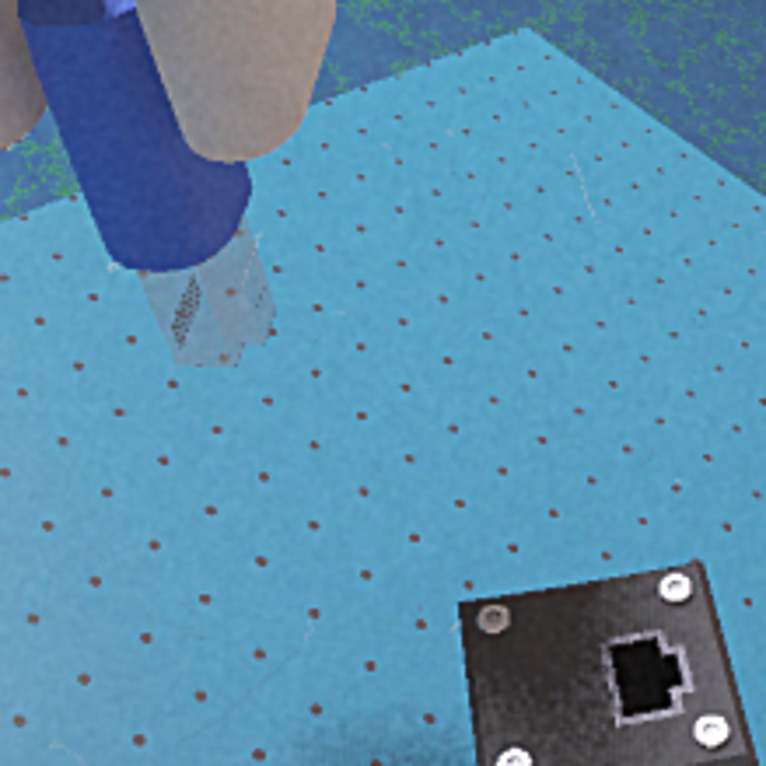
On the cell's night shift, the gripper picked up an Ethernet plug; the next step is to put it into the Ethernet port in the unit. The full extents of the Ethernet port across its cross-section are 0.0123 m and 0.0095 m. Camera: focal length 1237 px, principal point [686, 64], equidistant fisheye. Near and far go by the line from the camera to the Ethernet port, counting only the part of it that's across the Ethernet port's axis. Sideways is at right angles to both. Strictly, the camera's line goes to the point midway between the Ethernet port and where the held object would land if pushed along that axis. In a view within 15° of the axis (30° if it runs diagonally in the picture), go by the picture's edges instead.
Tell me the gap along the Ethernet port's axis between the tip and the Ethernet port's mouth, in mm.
76.4 mm
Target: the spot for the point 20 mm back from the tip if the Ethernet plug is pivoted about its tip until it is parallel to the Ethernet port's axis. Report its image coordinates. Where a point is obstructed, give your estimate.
[165, 176]
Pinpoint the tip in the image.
[222, 326]
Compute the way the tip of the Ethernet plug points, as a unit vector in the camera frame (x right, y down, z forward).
[0.03, 0.82, 0.57]
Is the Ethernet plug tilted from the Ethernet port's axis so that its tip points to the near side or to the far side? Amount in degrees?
0 degrees
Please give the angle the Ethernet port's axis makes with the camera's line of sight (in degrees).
27 degrees
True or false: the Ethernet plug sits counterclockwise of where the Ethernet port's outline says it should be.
False.
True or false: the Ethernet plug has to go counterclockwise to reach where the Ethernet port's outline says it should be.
True.
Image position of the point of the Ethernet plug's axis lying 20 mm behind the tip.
[165, 176]
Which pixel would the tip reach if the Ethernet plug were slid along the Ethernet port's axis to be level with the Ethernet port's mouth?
[377, 676]
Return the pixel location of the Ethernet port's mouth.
[640, 676]
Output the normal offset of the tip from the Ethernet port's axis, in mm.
38.6 mm
